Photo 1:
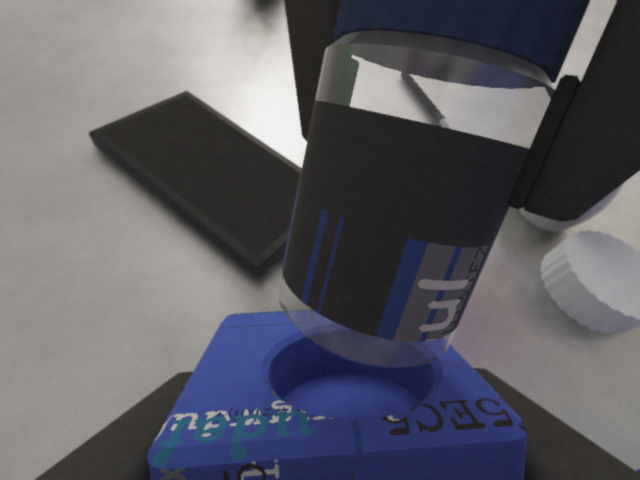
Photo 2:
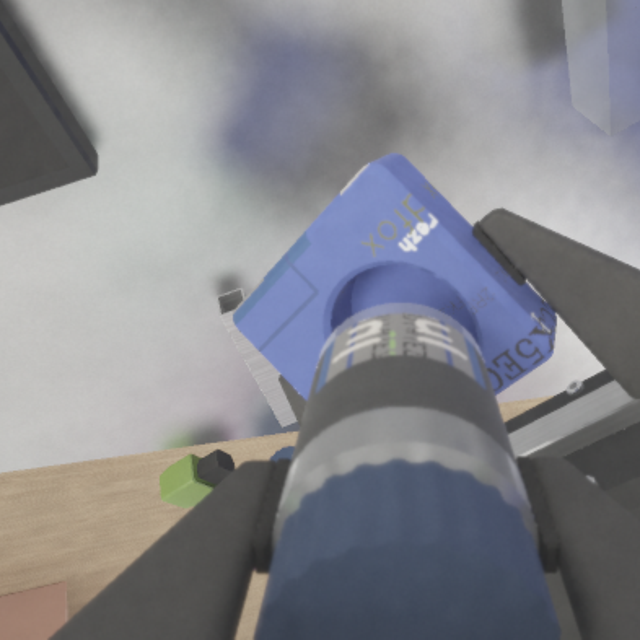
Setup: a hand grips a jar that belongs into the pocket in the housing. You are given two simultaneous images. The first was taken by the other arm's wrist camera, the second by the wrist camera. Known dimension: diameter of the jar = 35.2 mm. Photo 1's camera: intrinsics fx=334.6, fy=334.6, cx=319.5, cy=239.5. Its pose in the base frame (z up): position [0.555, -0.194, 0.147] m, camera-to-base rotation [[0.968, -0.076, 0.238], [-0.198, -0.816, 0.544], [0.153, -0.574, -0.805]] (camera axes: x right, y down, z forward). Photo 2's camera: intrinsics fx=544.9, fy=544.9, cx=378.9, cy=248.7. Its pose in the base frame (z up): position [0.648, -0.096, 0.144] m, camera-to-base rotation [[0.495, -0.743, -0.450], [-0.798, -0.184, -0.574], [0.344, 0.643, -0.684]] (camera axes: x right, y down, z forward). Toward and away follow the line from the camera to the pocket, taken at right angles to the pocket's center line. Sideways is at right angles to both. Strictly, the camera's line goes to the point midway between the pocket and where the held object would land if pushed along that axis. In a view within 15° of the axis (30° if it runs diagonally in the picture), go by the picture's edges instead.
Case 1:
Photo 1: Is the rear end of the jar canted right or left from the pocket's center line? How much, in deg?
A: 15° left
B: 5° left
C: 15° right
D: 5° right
C

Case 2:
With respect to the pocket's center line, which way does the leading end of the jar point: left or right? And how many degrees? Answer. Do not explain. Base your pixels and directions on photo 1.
Left, 15°

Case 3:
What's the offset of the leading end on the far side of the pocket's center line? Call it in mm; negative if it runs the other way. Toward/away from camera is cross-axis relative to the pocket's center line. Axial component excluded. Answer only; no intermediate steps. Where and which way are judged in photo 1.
-4

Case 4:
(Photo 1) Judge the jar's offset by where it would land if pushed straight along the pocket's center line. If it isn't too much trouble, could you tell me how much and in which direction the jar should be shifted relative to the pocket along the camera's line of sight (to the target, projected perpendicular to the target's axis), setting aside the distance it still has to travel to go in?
4 mm away from the camera

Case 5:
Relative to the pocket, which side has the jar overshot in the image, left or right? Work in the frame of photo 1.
Right

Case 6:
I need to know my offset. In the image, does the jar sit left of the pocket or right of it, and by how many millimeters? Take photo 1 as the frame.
Right of it, 3 mm

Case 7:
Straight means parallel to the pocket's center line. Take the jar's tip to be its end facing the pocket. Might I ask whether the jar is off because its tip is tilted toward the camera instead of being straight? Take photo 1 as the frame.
No

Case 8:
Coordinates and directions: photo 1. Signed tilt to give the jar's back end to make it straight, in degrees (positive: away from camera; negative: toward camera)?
+10°
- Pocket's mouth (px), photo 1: [349, 359]
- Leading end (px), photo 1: [360, 312]
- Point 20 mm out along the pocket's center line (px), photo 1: [347, 272]
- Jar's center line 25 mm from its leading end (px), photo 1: [396, 196]
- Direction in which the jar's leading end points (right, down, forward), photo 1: [-0.21, 0.91, 0.35]
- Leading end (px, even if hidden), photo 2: [400, 375]
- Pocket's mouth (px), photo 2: [399, 340]
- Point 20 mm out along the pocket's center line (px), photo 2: [368, 386]
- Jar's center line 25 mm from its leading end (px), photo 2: [402, 454]
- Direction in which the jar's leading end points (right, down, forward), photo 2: [0.02, -0.30, 0.95]
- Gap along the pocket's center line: 13 mm
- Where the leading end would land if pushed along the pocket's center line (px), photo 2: [416, 347]
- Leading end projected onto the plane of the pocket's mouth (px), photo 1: [361, 368]

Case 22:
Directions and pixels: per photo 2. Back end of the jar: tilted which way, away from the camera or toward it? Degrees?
Toward the camera, 10°

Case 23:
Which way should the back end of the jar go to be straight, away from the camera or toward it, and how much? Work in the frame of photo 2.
Away from the camera, 10 degrees.
